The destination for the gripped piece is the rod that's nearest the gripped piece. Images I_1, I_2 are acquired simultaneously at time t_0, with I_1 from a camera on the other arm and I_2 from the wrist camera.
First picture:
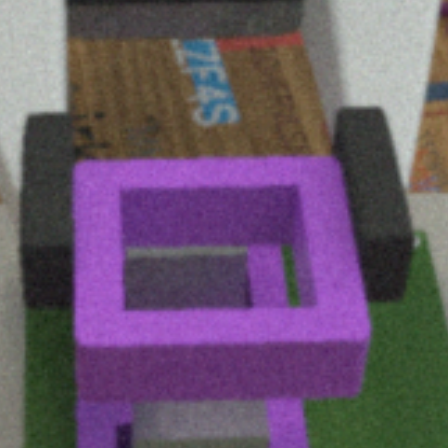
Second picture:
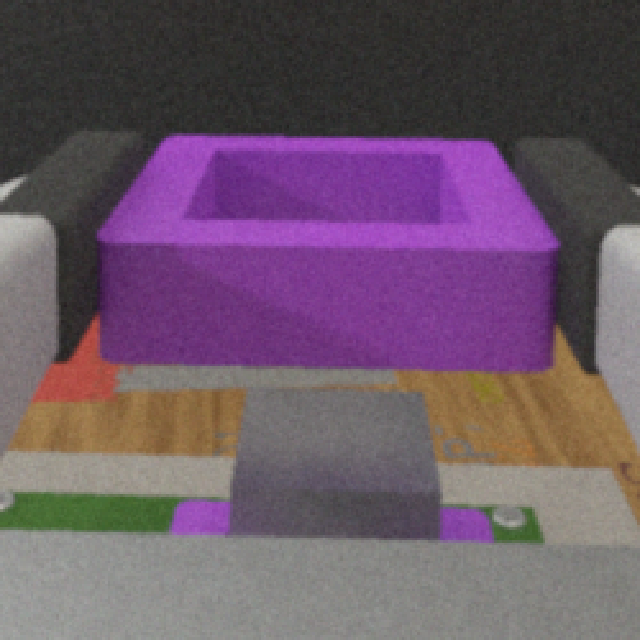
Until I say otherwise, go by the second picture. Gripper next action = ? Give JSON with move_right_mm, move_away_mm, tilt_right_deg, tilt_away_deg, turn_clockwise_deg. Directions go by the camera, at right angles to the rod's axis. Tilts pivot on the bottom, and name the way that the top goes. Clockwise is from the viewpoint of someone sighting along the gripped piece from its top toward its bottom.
{"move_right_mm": 1.6, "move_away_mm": 0.3, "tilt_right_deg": 0, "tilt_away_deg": 0, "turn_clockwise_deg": 0}
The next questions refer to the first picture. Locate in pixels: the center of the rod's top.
(198, 390)
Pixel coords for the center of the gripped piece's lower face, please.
(211, 305)
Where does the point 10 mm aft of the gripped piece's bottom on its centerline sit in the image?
(213, 261)
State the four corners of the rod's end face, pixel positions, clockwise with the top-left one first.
(131, 346), (258, 342), (269, 436), (135, 440)
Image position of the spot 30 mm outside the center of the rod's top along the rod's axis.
(204, 266)
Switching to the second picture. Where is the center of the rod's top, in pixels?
(335, 434)
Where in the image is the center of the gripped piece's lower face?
(326, 283)
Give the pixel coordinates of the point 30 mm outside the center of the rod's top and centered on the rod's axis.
(340, 213)
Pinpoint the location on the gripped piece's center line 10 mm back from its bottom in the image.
(327, 207)
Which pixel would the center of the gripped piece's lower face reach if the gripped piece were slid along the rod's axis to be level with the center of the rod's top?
(323, 435)
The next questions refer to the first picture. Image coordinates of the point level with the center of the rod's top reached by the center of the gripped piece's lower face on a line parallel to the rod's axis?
(207, 388)
